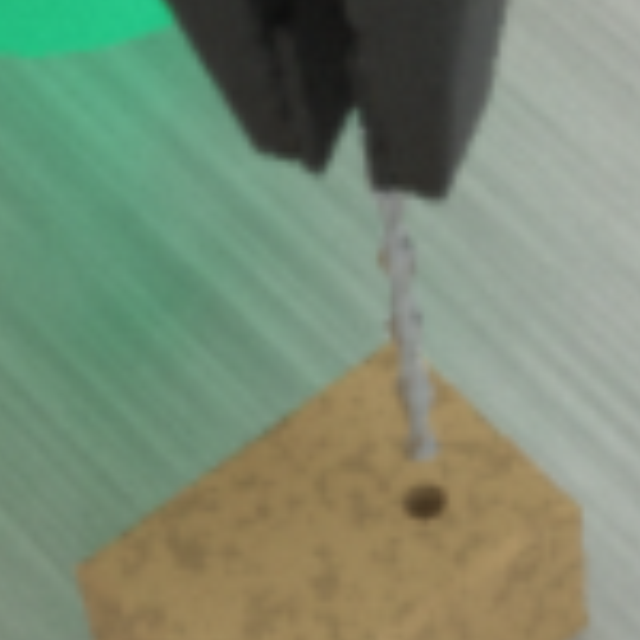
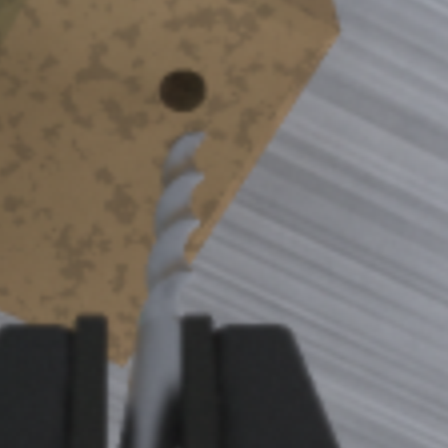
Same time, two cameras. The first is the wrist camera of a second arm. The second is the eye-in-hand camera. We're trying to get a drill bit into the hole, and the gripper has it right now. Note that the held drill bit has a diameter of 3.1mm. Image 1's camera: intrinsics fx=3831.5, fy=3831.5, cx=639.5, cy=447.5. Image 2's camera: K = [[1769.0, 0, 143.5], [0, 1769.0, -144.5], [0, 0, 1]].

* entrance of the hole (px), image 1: (425, 501)
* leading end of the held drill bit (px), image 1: (420, 453)
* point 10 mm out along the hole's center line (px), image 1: (417, 436)
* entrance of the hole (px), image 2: (182, 90)
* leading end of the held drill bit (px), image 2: (187, 141)
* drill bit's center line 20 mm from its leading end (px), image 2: (172, 257)
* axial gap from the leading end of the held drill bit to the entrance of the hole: 7.8 mm
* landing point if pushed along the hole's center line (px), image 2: (184, 93)
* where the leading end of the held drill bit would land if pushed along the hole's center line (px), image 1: (425, 504)
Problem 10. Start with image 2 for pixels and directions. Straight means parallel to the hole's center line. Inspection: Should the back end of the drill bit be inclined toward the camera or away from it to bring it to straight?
The back end should be inclined 8° away from the camera.
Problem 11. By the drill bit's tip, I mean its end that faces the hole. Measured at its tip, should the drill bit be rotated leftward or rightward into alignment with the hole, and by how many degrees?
Leftward, 4°
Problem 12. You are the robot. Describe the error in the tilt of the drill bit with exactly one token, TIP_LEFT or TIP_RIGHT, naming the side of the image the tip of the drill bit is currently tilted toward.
TIP_RIGHT
